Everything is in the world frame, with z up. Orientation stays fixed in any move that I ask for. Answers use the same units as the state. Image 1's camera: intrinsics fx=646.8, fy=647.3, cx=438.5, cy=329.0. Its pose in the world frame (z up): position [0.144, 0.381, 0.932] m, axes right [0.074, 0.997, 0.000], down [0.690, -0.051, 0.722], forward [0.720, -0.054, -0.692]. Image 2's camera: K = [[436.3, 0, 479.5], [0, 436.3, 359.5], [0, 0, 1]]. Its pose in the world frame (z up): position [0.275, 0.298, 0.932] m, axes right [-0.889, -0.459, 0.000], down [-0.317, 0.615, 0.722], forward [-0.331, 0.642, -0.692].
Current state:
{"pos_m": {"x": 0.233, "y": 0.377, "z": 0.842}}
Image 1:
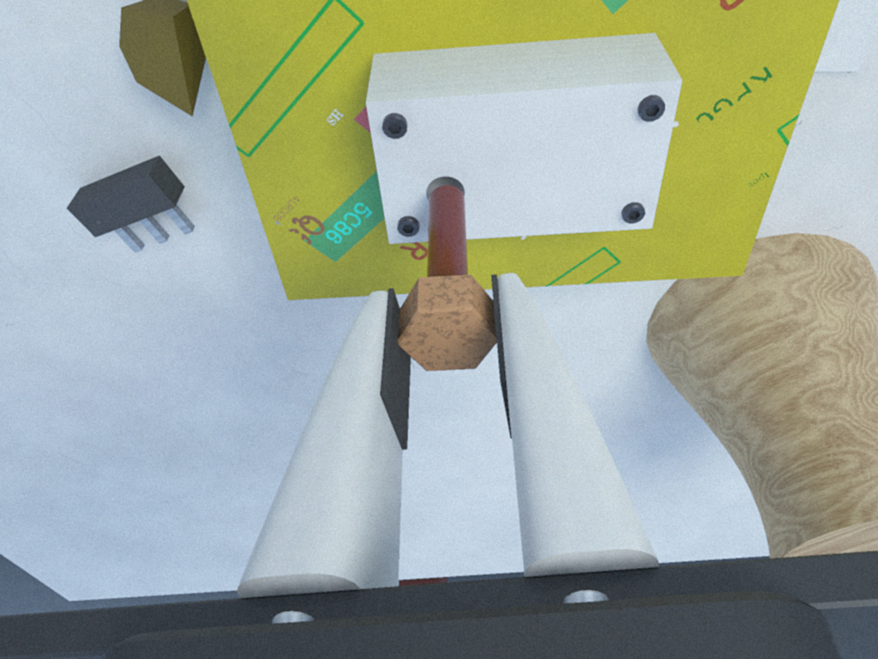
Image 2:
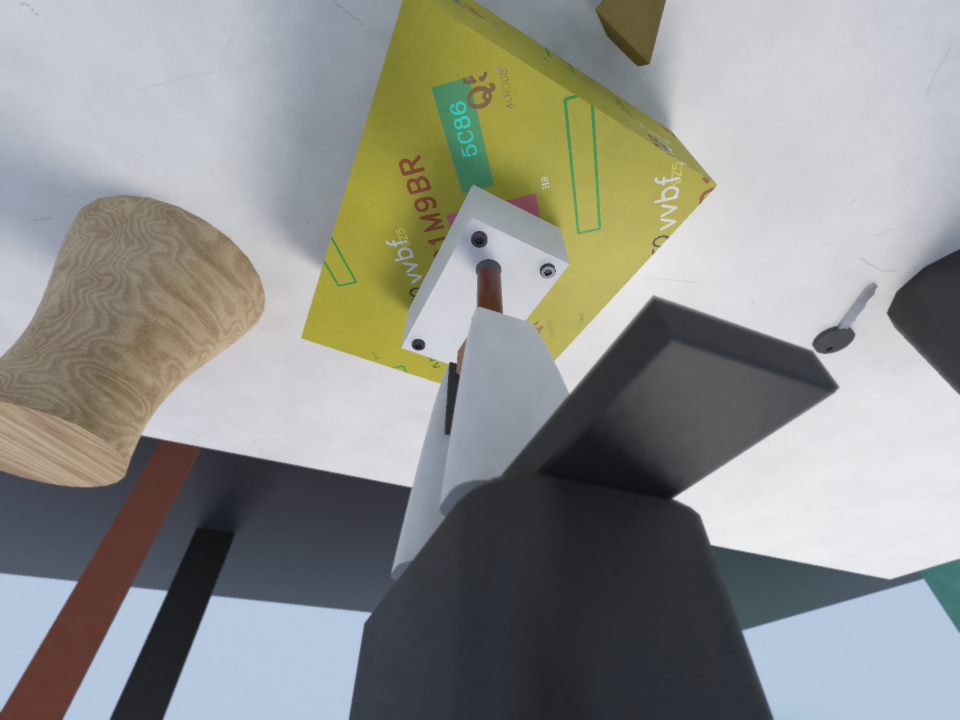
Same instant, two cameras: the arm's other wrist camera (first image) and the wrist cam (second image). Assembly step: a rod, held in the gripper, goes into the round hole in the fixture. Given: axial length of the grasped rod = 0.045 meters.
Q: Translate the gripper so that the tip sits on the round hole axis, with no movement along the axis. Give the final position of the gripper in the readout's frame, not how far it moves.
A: {"x": 0.233, "y": 0.377, "z": 0.842}
